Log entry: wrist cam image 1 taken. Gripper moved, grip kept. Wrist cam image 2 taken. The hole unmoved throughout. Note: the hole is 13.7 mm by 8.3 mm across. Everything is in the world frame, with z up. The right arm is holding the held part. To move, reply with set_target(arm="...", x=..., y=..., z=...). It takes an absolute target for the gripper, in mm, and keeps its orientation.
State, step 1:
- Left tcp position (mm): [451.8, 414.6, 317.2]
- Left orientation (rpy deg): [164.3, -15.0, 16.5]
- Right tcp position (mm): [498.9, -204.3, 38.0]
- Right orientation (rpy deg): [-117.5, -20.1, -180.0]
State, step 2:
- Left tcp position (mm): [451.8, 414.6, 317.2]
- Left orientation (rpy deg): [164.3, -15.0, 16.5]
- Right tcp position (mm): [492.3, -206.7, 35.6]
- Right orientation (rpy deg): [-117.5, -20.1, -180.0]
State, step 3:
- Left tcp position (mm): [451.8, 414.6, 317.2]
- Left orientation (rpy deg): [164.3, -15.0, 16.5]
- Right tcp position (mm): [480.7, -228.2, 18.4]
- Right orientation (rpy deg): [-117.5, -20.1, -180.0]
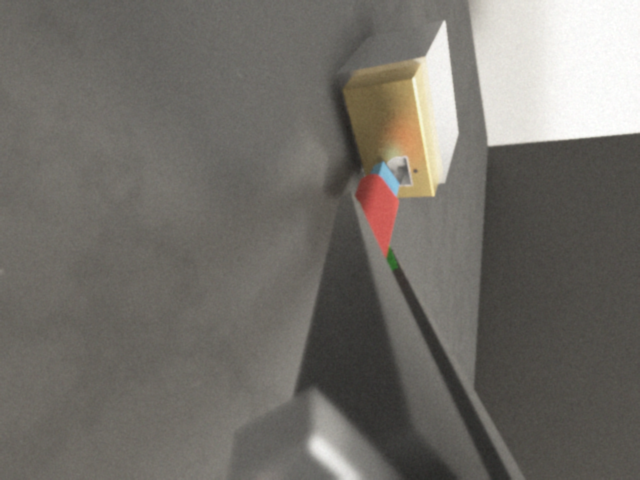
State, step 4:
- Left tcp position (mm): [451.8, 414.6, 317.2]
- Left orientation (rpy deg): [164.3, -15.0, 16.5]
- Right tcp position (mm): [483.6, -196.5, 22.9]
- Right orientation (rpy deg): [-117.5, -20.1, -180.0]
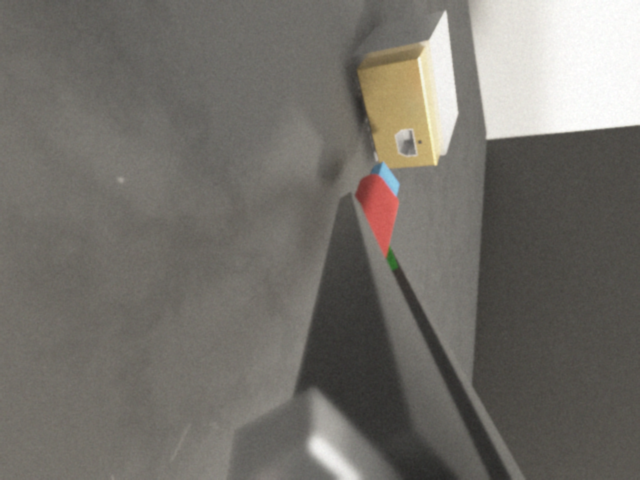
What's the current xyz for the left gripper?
[451.8, 414.6, 317.2]
